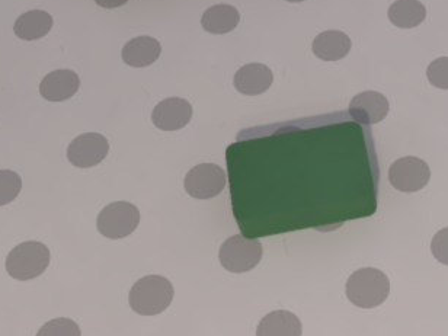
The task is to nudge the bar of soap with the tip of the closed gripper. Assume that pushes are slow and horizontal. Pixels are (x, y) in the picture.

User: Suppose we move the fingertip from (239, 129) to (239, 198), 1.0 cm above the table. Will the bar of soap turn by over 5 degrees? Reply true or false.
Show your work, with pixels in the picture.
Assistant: In the picture, it goes mostly down.
The center of mass is at (301, 179).
The push's line passes left of the center of mass.
Pushing down, left of the center of mass, turns it counterclockwise.
Answer: true
